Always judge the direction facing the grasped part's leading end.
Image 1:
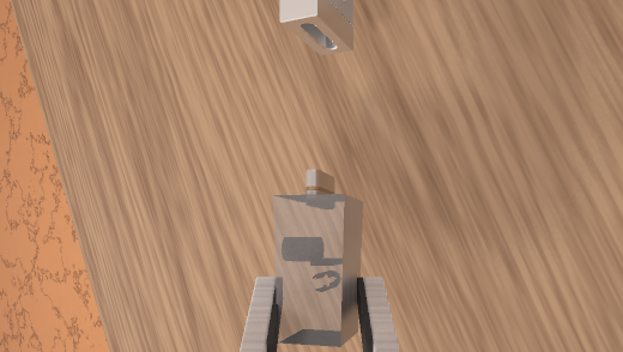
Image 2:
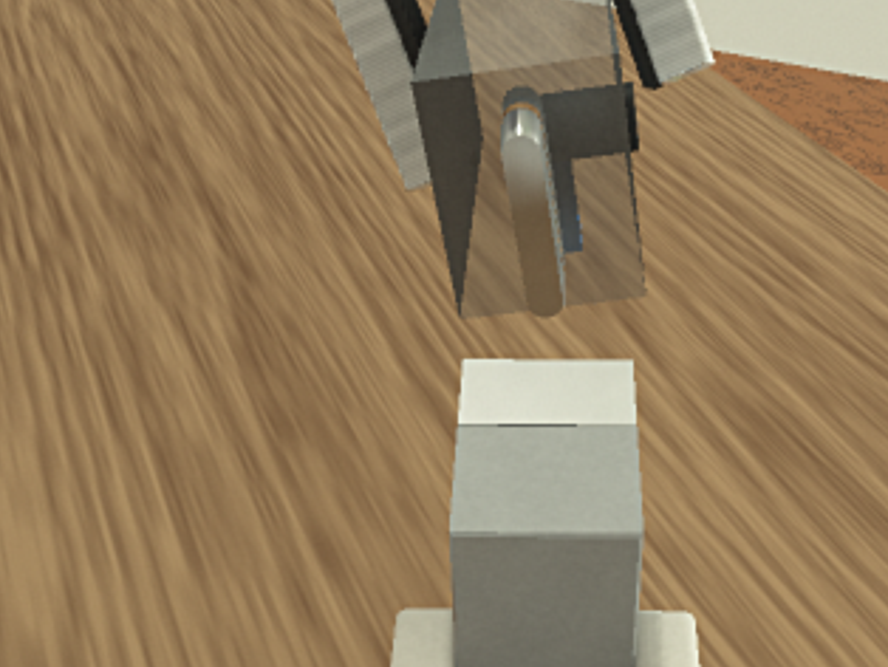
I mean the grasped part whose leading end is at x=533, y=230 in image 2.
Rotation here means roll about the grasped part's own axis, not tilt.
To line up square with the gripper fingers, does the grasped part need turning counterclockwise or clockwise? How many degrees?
Counterclockwise, 16 deg

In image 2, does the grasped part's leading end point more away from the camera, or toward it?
Toward

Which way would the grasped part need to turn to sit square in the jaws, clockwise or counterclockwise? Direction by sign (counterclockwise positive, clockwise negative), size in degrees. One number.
+16
